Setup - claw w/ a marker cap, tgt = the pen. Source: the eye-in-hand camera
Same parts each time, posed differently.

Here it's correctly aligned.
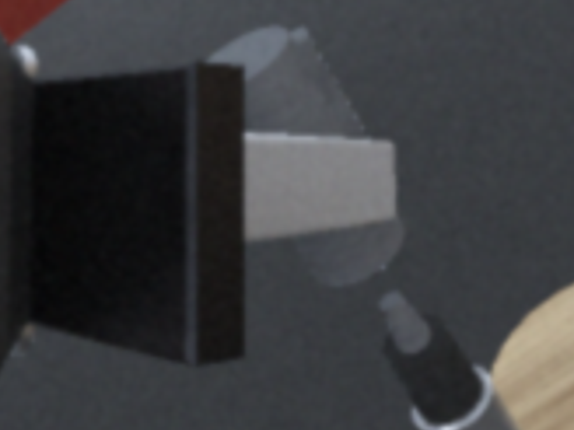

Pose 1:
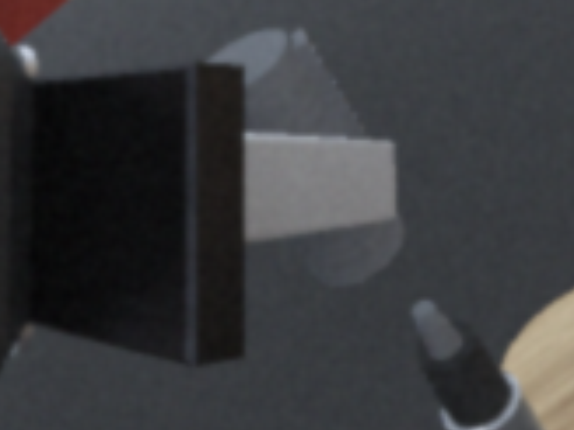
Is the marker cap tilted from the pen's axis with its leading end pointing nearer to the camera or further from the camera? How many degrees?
further, 2°
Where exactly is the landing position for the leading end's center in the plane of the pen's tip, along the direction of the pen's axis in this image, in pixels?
(410, 330)
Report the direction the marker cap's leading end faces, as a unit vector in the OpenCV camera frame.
[0.49, 0.77, 0.40]

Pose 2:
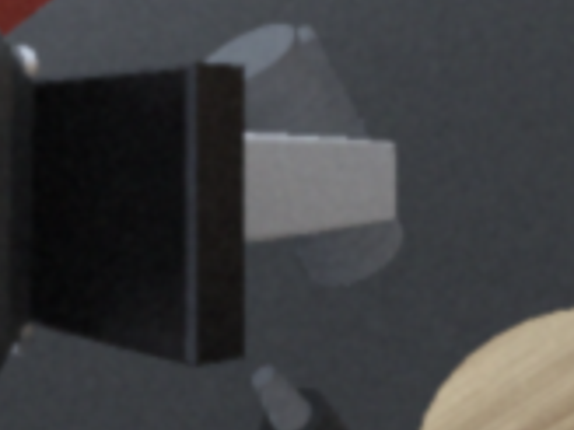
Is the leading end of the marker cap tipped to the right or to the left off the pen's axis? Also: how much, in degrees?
left, 2°
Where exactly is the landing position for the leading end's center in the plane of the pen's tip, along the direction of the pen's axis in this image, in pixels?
(357, 253)
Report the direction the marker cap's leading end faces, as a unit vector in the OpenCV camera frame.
[0.46, 0.81, 0.37]
